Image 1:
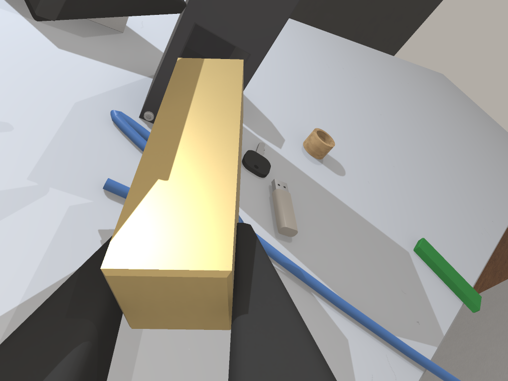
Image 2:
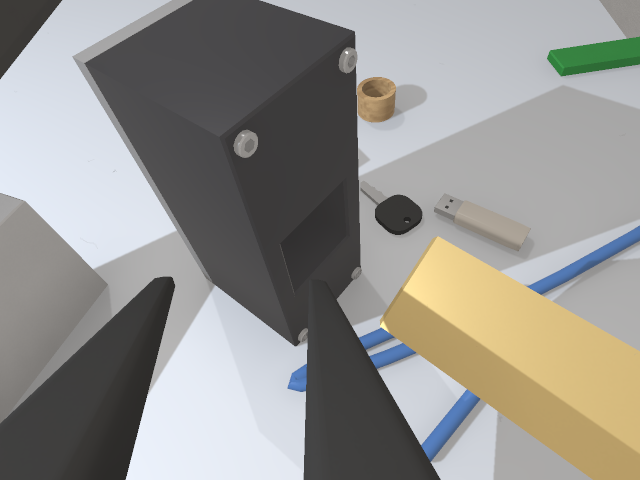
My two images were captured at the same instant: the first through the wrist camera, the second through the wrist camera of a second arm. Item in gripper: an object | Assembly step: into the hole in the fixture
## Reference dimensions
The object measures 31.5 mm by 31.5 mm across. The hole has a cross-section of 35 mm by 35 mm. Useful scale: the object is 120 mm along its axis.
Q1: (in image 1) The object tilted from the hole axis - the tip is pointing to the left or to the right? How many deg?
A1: 2° right
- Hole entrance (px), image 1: (209, 65)
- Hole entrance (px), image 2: (319, 239)
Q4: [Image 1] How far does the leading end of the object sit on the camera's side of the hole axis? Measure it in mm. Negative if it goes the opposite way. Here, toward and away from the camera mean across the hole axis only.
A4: 7.8
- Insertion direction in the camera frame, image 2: [-0.77, -0.47, 0.42]
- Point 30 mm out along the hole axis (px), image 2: (384, 279)
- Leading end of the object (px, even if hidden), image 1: (212, 87)
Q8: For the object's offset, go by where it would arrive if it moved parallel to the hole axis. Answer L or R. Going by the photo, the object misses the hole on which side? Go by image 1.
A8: R
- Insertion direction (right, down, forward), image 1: [-0.03, -0.70, 0.71]
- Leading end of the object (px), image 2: (415, 283)
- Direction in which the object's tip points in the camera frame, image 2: [-0.76, -0.50, 0.42]
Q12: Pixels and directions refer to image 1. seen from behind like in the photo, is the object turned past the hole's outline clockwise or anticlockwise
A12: anticlockwise
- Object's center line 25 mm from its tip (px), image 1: (208, 113)
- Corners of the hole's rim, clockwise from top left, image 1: (195, 24), (249, 55), (222, 100), (172, 75)
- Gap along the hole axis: 41.4 mm
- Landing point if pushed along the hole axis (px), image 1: (216, 53)
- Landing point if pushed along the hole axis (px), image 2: (317, 226)
